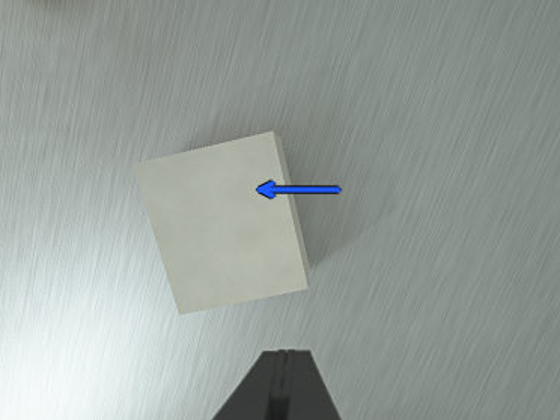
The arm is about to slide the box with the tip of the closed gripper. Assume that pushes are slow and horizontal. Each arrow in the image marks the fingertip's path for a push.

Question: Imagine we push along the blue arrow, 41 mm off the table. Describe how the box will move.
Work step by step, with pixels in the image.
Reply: The push goes from (337, 189) to (260, 189).
In the image, it goes mostly left.
The center of mass is at (231, 223).
The push's line passes above the center of mass.
Pushing left, above the center of mass, turns it counterclockwise.
Answer: It slides, and turns counterclockwise by about 10° (seen from above).
